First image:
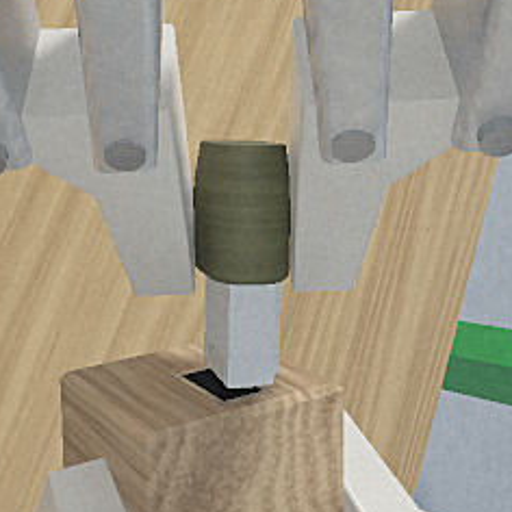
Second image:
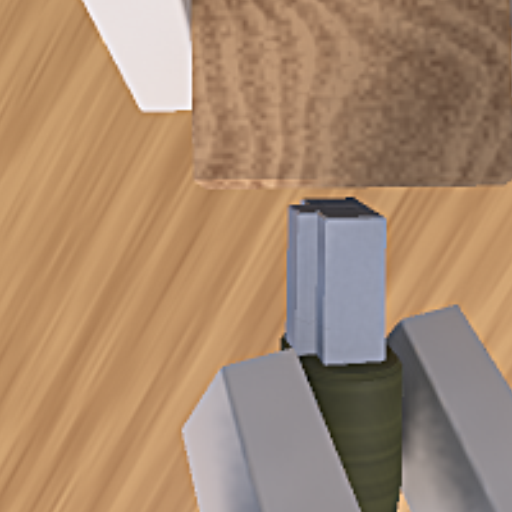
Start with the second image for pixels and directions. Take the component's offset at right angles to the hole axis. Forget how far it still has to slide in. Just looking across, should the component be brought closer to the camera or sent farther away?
farther away
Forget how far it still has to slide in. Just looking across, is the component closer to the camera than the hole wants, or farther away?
closer
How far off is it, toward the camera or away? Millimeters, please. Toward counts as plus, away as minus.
+4 mm
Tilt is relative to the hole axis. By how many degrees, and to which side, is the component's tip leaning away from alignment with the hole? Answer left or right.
2 degrees, right
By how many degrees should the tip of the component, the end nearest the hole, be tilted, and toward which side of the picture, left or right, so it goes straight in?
2° to the left
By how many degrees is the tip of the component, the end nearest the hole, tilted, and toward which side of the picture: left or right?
2° to the right
